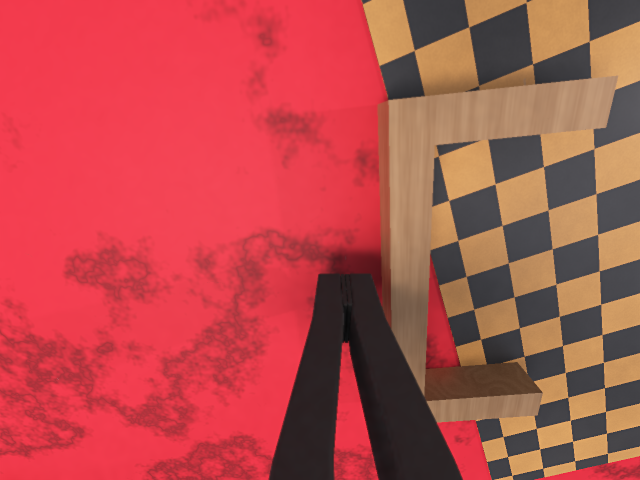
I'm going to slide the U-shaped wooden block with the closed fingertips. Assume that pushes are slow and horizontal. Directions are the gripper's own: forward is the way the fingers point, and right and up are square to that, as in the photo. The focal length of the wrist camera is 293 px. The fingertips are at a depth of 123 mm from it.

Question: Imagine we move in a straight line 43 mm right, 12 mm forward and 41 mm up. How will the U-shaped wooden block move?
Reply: It slides, and turns clockwise by about 20° (seen from above).

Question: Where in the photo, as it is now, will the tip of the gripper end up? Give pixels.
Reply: [465, 192]

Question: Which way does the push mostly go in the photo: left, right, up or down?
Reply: right

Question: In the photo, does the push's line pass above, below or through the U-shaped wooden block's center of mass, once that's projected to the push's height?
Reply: Above it
